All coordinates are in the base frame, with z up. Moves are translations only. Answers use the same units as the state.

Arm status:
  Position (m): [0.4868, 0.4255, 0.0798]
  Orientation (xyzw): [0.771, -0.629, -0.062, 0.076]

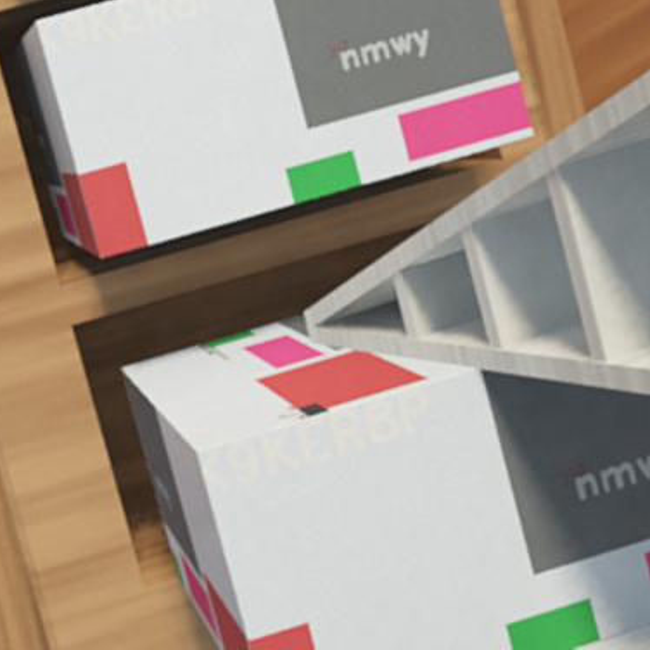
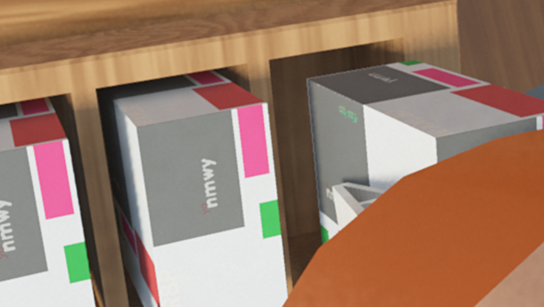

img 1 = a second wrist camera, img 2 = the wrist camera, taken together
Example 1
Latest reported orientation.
[0.771, -0.629, -0.062, 0.076]
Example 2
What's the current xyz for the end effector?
[0.4868, 0.4255, 0.0798]
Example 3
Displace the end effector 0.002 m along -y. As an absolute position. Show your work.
Now at [0.4868, 0.4255, 0.0798]
Move by [0.0000, -0.0020, 0.0000]
x: 0.4868 + 0.0000 = 0.4868
y: 0.4255 - 0.0020 = 0.4235
z: 0.0798 + 0.0000 = 0.0798
Answer: [0.4868, 0.4235, 0.0798]
